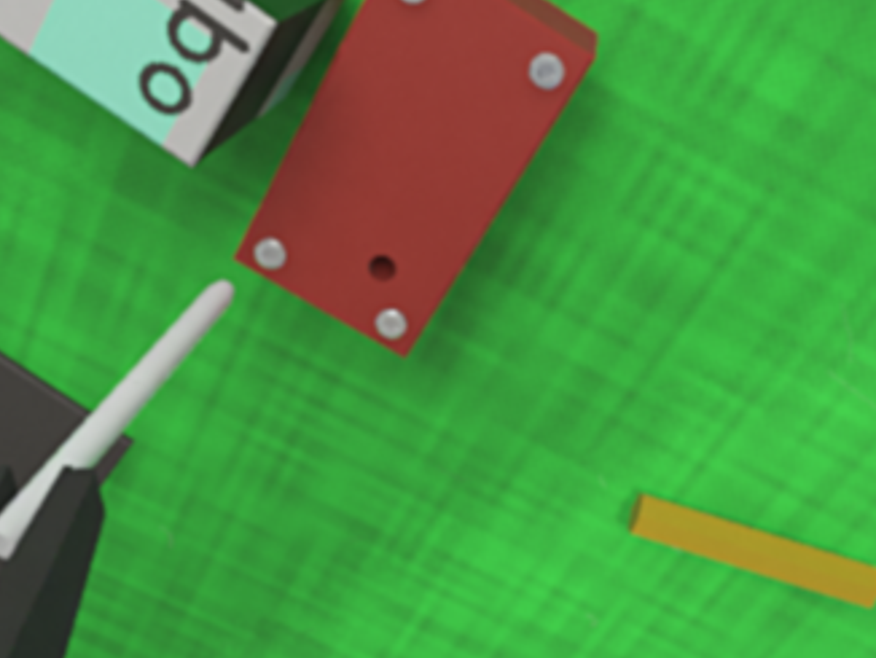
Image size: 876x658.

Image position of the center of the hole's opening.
(382,268)
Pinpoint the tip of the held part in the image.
(225,289)
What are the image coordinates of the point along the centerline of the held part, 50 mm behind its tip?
(60,475)
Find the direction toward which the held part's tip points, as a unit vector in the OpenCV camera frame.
[0.25, -0.58, 0.78]
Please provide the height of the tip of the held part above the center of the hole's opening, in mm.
1 mm
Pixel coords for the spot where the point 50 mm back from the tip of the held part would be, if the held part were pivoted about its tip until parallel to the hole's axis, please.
(99,431)
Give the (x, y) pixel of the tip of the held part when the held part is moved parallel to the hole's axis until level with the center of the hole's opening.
(228,286)
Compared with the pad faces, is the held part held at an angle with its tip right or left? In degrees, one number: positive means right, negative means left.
15
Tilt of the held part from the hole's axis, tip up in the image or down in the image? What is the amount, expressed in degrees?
Up, 9 degrees
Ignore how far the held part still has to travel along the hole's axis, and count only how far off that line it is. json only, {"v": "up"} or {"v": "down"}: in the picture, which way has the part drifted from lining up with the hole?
{"v": "down"}
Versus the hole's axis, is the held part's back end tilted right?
No
